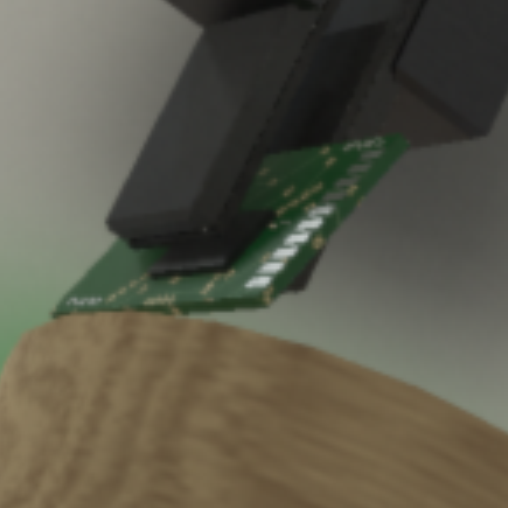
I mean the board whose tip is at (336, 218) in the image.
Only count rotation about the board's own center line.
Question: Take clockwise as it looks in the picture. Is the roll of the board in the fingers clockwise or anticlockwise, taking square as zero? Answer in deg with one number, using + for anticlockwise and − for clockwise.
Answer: -16.2

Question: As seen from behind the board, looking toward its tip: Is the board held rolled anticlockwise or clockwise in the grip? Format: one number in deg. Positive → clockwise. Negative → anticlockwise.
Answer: -16.2

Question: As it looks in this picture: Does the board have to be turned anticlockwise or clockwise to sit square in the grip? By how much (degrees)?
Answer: 16.2 degrees anticlockwise
